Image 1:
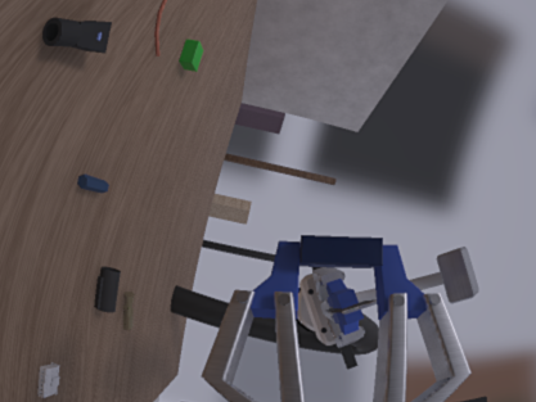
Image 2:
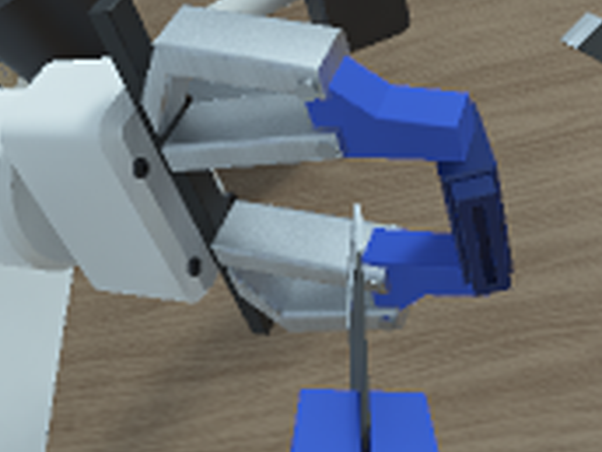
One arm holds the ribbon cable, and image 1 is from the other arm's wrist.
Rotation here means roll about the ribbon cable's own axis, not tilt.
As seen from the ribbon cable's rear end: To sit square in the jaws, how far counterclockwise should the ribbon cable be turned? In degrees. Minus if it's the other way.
-3
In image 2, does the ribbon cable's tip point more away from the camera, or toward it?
away
